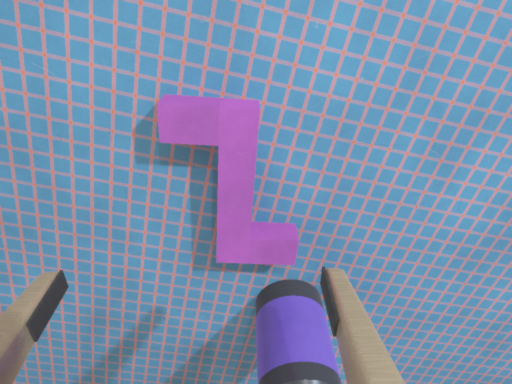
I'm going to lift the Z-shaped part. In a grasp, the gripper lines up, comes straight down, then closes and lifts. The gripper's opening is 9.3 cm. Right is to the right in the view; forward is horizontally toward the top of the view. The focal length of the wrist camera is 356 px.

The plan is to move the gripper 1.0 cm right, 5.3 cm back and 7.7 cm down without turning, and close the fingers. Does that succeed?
No

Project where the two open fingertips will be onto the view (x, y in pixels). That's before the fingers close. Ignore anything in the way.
(159, 251) and (307, 249)
